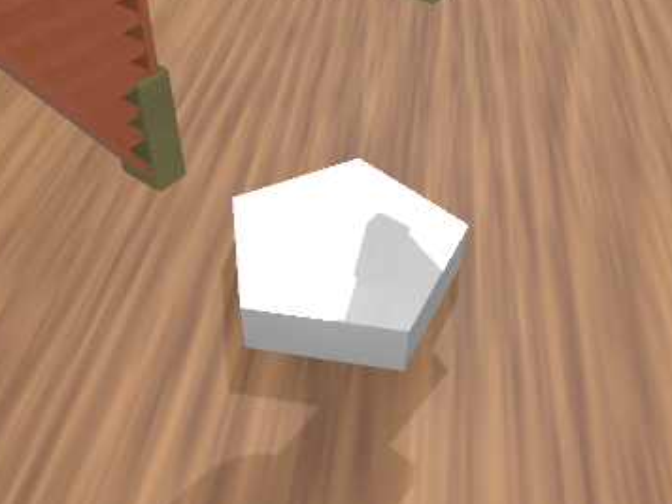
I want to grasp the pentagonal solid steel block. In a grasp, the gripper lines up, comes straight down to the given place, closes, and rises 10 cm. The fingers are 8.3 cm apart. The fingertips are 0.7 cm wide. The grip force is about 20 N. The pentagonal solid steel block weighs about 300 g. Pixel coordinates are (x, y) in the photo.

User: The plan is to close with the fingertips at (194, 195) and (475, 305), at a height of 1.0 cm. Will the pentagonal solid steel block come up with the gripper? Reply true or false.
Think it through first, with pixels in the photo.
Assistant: Way in: clear.
The fingers overlap it by 0.5 cm from their tips.
Width at the pads: 5.9 cm
Once gripped, the pads press on it head-on.
Weight: about 300 g
Center of mass: (340, 258), 0.3 cm horizontally from the middle of where it's gripped
The pads can hold that.
Answer: true
